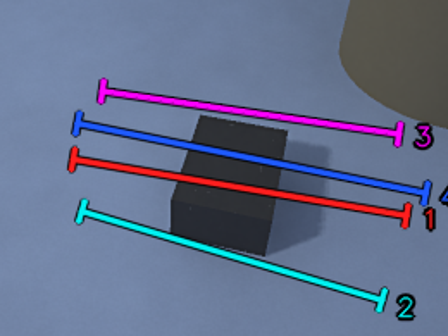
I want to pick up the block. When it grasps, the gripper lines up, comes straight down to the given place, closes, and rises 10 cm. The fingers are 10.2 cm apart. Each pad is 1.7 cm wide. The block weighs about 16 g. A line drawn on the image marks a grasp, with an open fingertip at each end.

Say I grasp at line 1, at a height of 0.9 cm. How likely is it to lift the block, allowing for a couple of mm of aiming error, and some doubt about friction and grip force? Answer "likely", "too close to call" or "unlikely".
likely
